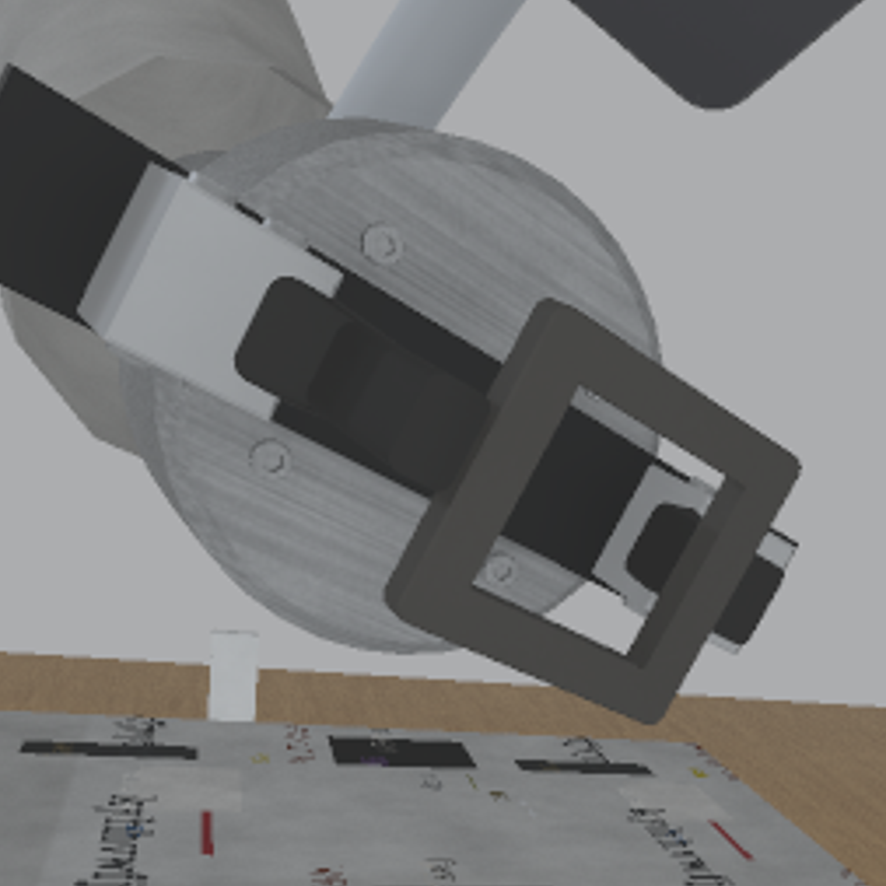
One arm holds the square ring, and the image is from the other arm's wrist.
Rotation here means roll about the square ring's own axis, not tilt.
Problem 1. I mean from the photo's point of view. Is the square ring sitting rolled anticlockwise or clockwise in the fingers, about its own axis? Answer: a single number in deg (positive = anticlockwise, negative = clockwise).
0.0
